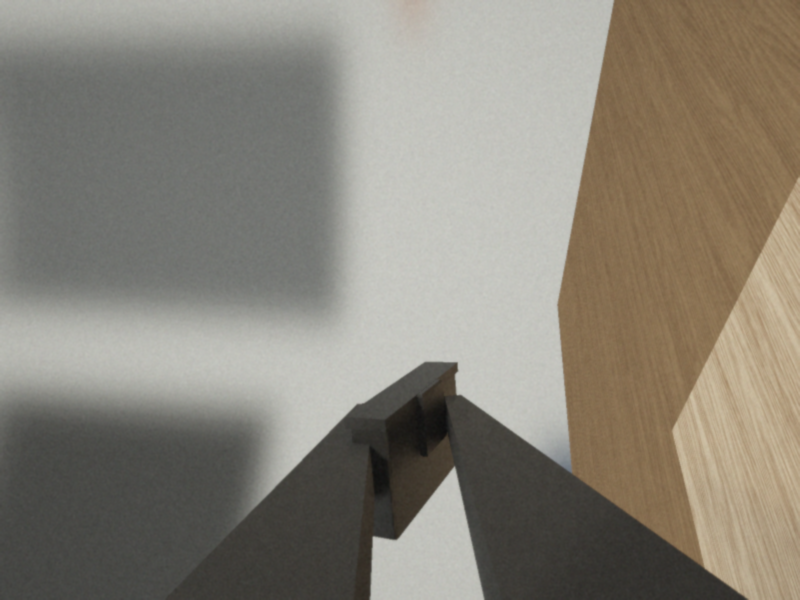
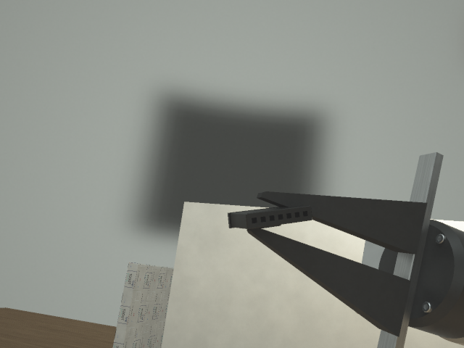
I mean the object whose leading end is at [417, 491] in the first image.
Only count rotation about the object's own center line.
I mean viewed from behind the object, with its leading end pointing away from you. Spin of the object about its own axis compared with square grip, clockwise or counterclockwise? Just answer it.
Clockwise
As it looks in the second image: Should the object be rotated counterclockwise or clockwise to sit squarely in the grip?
Clockwise
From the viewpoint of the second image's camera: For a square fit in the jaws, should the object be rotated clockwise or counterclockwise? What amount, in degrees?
Clockwise, 25°
